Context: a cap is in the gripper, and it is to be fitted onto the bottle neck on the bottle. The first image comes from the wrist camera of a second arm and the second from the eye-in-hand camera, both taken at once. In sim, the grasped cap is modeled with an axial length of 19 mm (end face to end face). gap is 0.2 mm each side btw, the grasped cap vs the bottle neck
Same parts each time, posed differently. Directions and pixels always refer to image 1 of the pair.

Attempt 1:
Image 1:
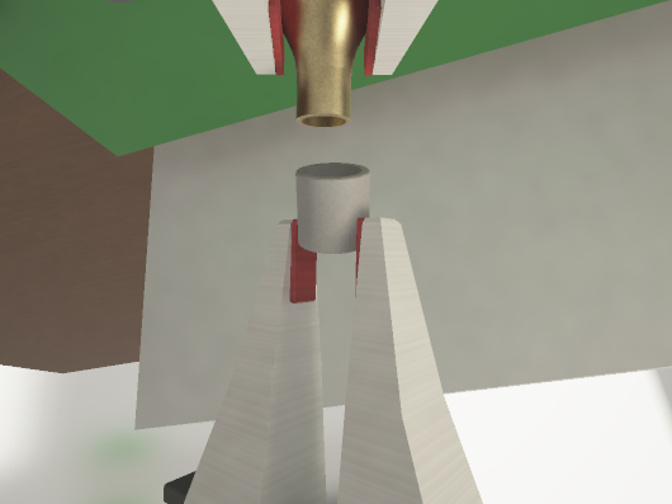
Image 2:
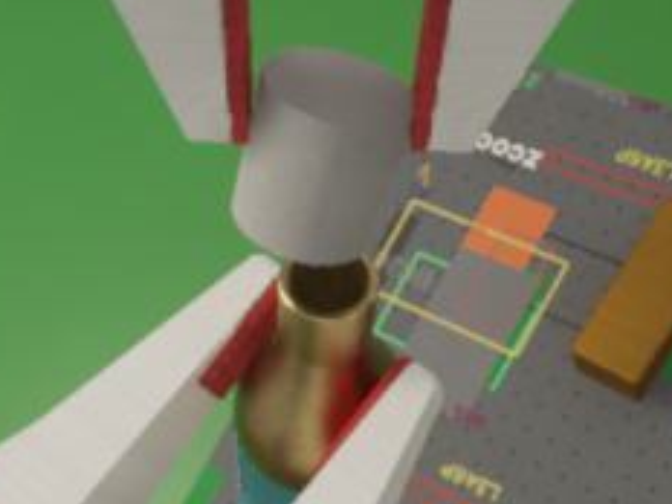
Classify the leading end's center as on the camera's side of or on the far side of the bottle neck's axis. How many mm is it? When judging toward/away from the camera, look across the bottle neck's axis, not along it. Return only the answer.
3 mm to the camera's side
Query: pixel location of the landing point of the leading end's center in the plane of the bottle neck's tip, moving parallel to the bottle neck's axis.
(333, 118)

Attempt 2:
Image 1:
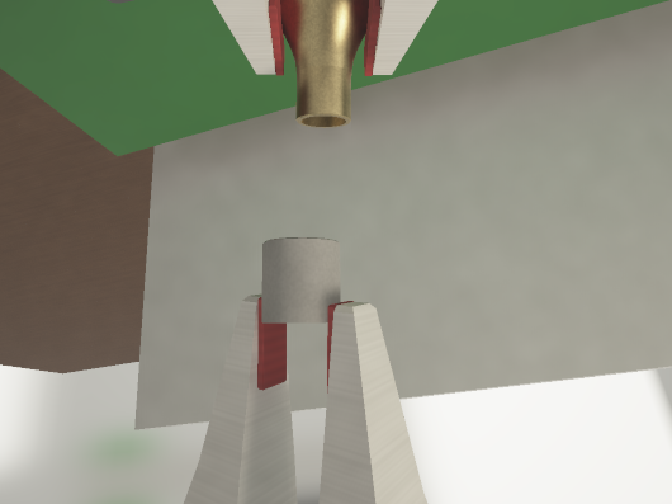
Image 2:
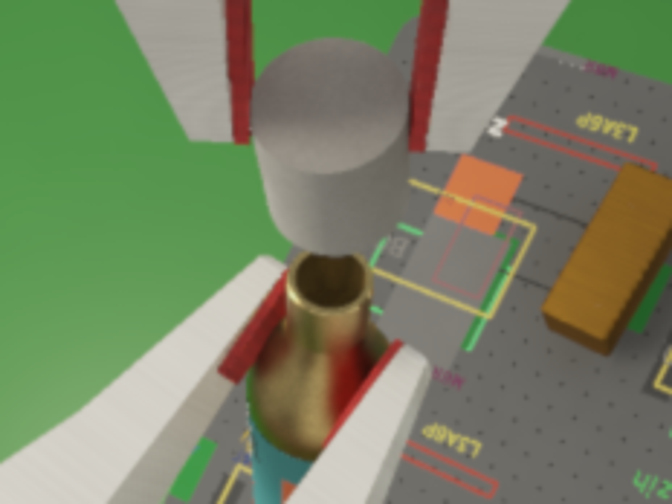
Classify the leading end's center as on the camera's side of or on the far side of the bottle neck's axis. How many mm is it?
7 mm to the camera's side
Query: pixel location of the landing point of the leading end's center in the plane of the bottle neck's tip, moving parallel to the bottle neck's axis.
(302, 114)

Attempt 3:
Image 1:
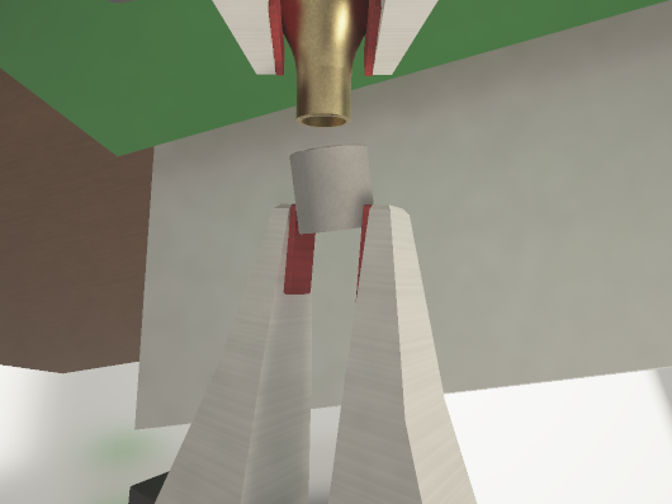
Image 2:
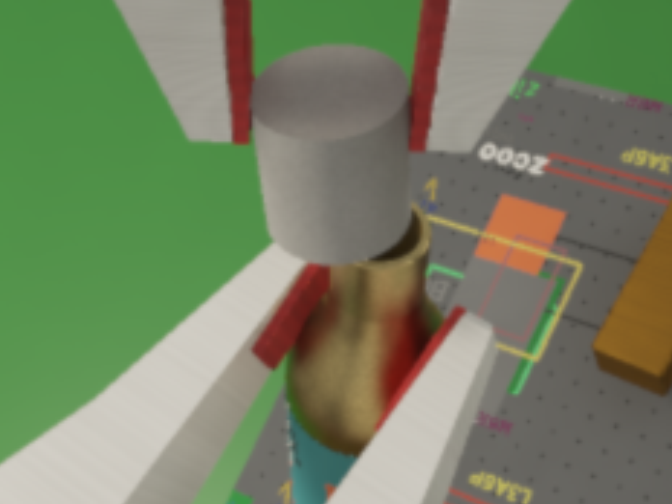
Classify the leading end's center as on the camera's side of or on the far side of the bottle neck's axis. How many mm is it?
8 mm to the camera's side
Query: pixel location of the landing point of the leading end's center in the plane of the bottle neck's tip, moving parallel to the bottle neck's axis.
(328, 113)

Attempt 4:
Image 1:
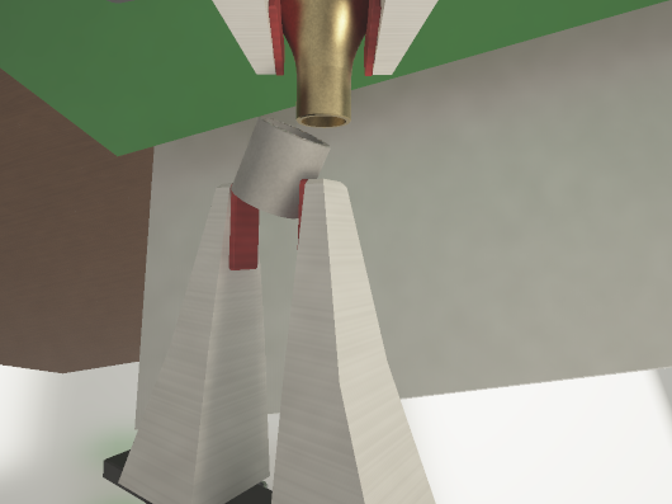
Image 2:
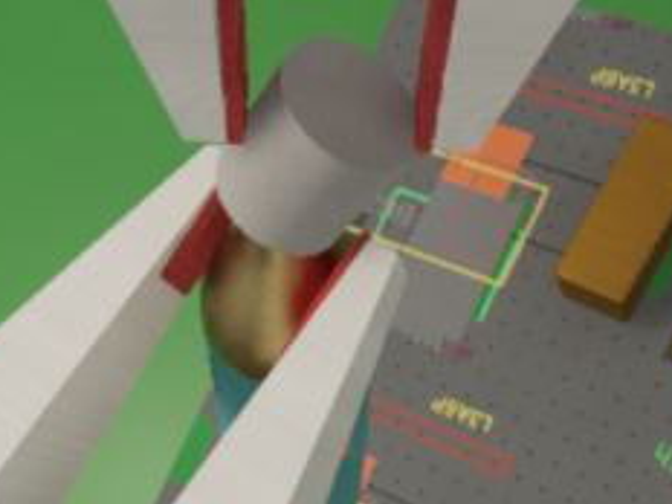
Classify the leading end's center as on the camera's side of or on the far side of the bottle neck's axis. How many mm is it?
8 mm to the camera's side
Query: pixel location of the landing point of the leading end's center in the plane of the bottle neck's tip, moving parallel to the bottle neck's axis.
(295, 112)

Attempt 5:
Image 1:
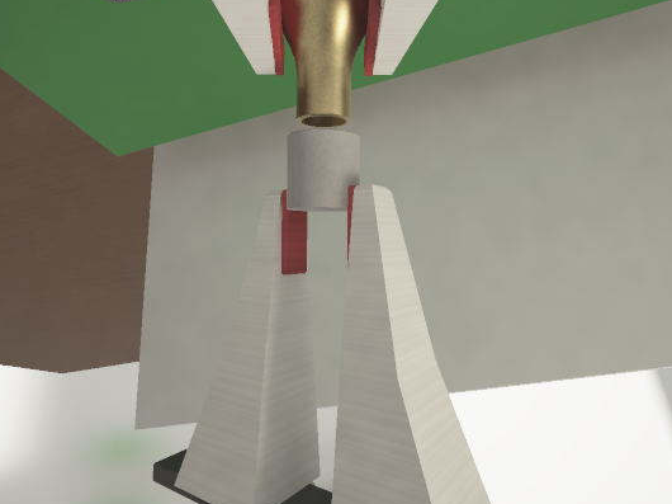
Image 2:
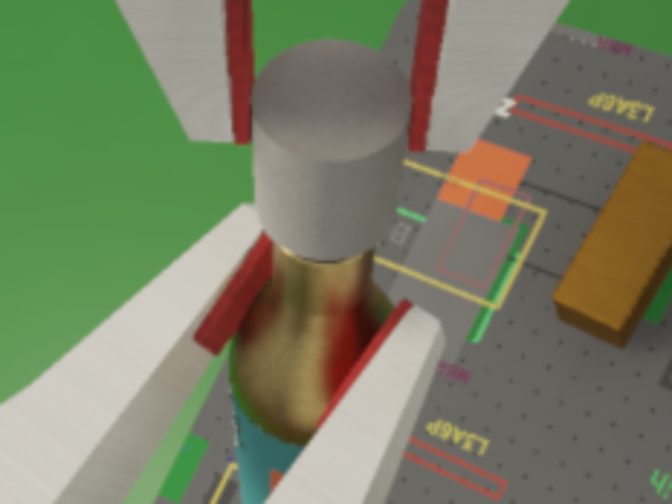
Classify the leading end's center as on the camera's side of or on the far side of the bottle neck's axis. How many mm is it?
0 mm
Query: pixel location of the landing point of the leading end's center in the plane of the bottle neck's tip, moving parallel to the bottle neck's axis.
(323, 121)

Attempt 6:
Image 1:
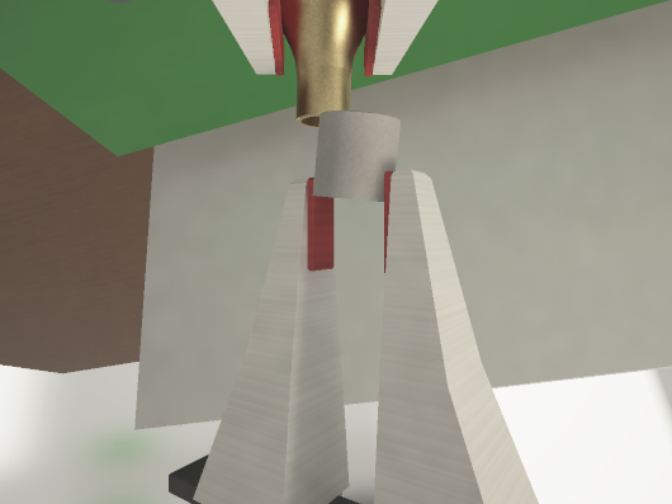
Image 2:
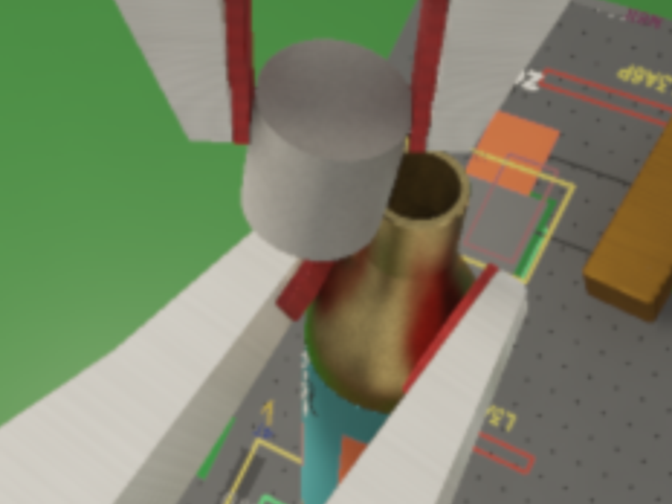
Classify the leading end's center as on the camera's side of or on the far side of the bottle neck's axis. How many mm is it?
12 mm to the camera's side
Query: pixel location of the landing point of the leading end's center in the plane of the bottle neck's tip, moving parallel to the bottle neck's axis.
(360, 108)
